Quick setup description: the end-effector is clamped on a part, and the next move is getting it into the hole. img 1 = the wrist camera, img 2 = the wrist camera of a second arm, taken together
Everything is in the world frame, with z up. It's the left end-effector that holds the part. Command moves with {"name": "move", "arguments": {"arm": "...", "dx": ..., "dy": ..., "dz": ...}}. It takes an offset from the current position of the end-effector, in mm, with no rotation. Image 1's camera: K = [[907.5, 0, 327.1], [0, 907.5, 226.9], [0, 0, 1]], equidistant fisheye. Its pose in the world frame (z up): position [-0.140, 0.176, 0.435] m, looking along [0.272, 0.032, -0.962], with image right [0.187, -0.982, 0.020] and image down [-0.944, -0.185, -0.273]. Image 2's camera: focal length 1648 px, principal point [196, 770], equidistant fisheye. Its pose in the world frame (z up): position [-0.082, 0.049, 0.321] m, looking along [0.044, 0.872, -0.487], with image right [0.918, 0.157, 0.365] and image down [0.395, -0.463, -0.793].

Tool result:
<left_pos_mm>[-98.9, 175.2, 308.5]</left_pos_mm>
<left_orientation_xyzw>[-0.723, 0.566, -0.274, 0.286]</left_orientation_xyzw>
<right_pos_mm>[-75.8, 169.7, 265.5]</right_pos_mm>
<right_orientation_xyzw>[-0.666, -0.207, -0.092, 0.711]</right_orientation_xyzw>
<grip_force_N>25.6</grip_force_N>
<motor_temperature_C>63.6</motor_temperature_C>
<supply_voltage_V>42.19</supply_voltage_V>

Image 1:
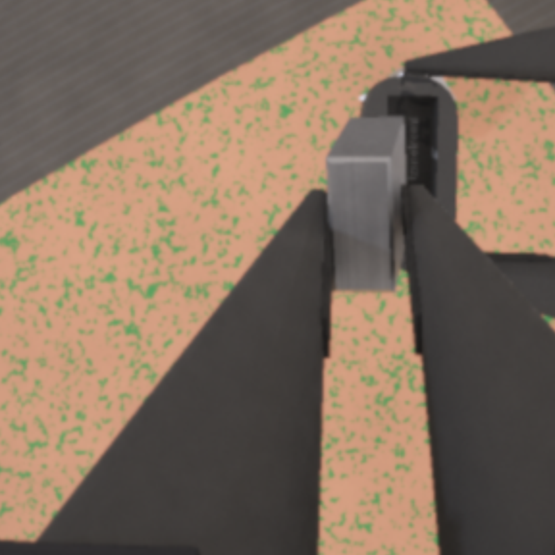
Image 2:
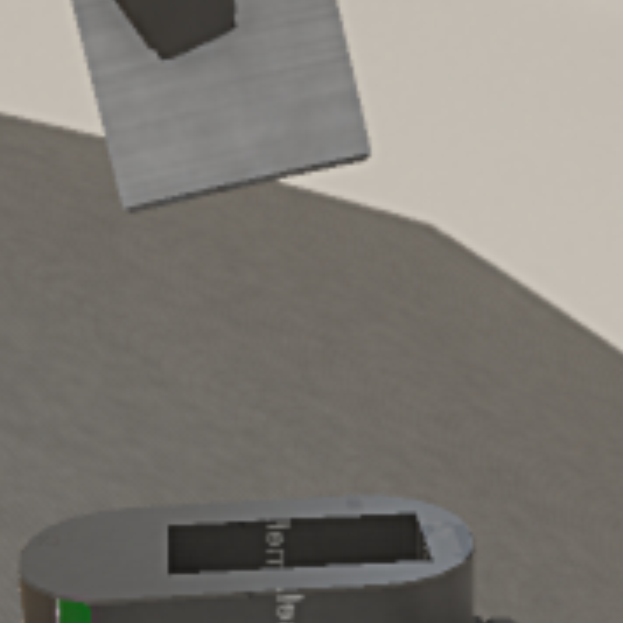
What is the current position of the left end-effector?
[-98.9, 175.2, 308.5]

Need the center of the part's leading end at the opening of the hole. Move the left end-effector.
{"name": "move", "arguments": {"arm": "left", "dx": 14.6, "dy": -5.5, "dz": -23.1}}

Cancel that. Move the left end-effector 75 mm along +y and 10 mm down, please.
{"name": "move", "arguments": {"arm": "left", "dx": 0.0, "dy": 75.0, "dz": -10.0}}
